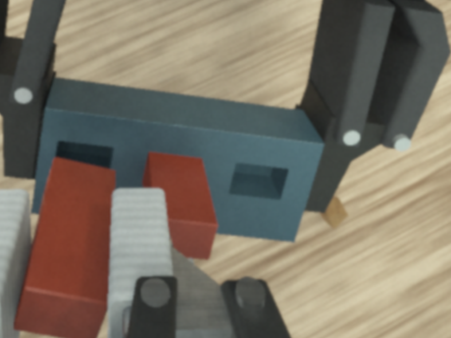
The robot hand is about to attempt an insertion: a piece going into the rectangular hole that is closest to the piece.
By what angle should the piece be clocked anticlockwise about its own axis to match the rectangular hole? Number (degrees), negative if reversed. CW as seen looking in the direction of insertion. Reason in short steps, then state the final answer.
Across its tip, its midline runs from [49, 173] to [110, 186]
Matched to the rectangular hole, that would run from [48, 175] to [111, 183]
So it's rolled about 7° clockwise
=> 7

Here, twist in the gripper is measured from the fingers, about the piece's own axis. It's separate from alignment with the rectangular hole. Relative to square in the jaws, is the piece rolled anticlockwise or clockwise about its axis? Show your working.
Across its tip, its midline runs from [49, 173] to [110, 186]
Square in the fingers, that would run from [48, 179] to [111, 179]
So it's rolled about 15° clockwise
=> Clockwise

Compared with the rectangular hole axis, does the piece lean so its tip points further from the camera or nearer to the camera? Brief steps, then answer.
Tip at [80, 179]
30 mm back along its center line: [61, 312]
If it were straight, that would be at [63, 307]
The difference has a component of 5.6 px further from the camera
At about 4.42 px/mm, that's 5.6 / 4.42 = 1.3 mm
Its back end leans asin(1.3 / 30) = 2° that way, so its tip points nearer to the camera
=> Nearer

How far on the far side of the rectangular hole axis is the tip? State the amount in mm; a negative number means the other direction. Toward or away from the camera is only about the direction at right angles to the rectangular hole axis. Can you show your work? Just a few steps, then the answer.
Tip at [80, 179], rectangular hole at [83, 160]
Gap along the axis ≈ 13.3 mm
Pushed straight in, it lands at [85, 142]
Its miss has a component of 17.6 px nearer to the camera
Scale that way ≈ 3.16 px/mm
Offset = 17.6 / 3.16 = 5.6 mm
=> -5.6

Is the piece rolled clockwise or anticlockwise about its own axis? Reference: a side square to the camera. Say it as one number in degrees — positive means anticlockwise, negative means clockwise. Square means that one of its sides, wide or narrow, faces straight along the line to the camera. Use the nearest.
-8
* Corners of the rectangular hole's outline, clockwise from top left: [57, 140], [114, 147], [108, 179], [52, 173]
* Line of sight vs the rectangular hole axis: 40 degrees
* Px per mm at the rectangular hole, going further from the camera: 3.1
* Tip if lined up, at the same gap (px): [78, 198]
